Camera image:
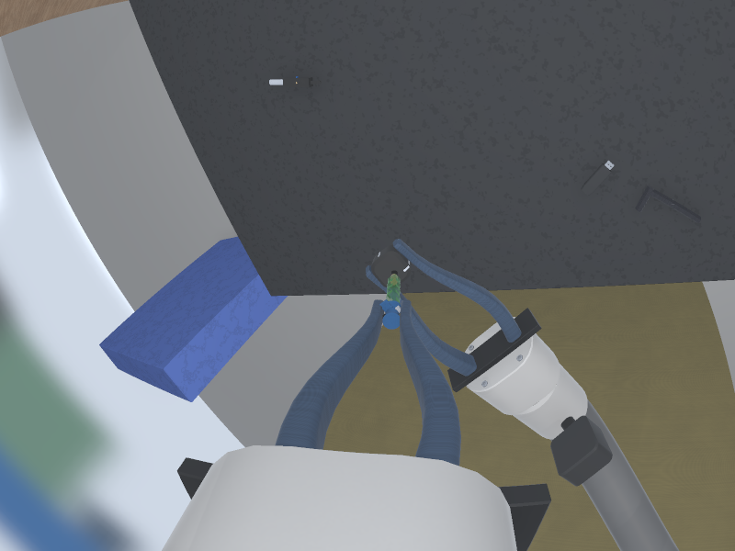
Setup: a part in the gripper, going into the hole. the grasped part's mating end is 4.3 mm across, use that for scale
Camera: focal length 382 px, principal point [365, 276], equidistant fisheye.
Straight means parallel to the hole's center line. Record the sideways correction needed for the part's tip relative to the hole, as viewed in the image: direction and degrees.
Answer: Right, 2°
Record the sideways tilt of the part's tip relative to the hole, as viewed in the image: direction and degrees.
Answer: Left, 2°
